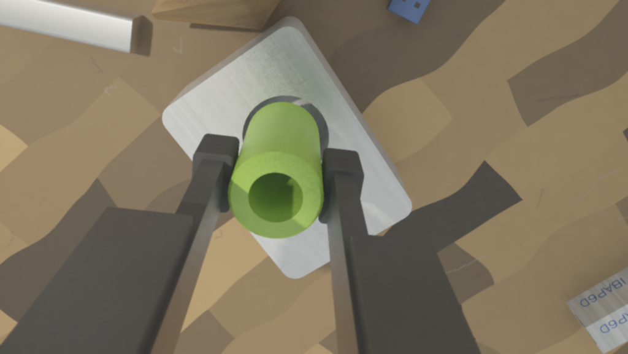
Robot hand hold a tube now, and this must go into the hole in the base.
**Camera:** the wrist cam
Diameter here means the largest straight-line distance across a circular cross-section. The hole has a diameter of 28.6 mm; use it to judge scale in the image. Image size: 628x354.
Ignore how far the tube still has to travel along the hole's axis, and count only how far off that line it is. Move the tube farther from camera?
Yes
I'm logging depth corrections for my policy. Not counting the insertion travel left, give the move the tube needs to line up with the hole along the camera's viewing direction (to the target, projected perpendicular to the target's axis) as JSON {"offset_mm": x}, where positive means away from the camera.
{"offset_mm": 0.7}
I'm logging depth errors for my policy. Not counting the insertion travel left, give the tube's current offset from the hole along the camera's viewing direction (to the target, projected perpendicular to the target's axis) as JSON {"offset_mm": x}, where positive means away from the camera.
{"offset_mm": -0.7}
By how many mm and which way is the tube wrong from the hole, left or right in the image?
0.9 mm left
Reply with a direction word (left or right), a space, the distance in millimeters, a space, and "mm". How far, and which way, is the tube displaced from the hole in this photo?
left 0.9 mm
